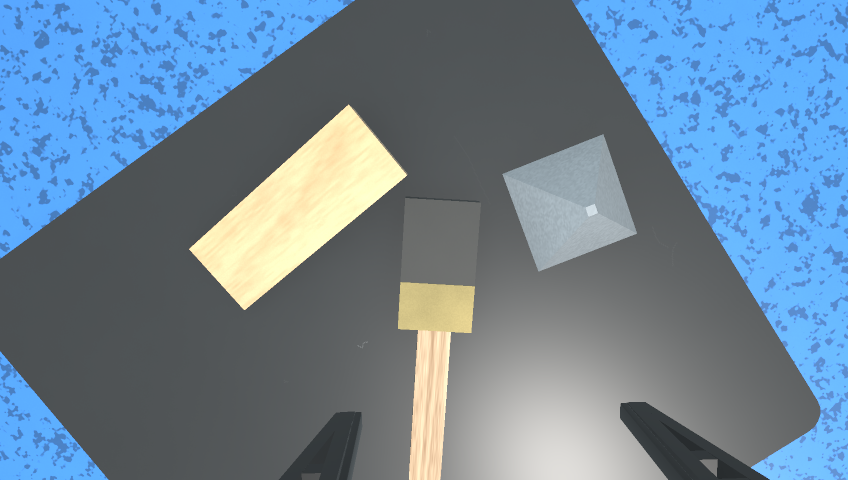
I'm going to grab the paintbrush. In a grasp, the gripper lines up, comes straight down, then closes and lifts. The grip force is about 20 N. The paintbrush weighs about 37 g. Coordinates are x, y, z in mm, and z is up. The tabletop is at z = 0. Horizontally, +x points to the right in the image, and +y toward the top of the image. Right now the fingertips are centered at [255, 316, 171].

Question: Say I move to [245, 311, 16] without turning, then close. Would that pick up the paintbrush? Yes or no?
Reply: No

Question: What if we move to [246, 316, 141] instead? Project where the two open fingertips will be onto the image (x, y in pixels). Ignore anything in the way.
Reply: [340, 373] and [553, 366]

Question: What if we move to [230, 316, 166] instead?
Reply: [266, 410] and [516, 402]
